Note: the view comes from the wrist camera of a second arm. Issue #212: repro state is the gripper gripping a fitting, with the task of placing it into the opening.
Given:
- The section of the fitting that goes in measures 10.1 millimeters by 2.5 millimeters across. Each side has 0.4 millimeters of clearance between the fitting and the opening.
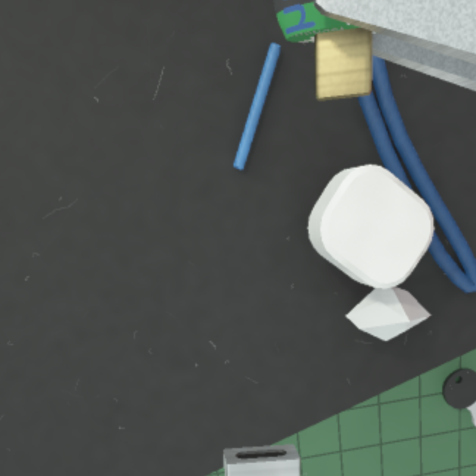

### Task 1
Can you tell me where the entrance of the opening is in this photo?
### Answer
[261, 454]
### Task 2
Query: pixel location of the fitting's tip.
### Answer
[343, 96]
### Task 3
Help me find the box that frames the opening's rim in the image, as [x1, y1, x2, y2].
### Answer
[237, 450, 284, 458]
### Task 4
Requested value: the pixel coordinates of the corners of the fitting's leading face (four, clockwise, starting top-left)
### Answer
[316, 98], [369, 92], [370, 95], [318, 101]
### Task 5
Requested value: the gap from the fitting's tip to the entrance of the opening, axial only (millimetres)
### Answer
68.6 mm
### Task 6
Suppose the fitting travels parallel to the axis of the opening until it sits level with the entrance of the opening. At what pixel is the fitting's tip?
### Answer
[332, 452]
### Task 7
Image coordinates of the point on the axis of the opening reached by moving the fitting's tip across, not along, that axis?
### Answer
[252, 98]
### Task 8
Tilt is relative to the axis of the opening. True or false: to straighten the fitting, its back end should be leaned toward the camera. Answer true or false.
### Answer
true
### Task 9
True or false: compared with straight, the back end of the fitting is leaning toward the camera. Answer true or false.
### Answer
false
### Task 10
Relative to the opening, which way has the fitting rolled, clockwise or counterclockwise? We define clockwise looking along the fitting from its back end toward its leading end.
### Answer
Clockwise
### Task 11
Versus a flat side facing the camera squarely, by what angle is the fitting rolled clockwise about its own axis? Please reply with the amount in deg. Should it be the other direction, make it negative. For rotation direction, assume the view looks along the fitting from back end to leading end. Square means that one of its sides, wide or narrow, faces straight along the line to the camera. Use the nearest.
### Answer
6
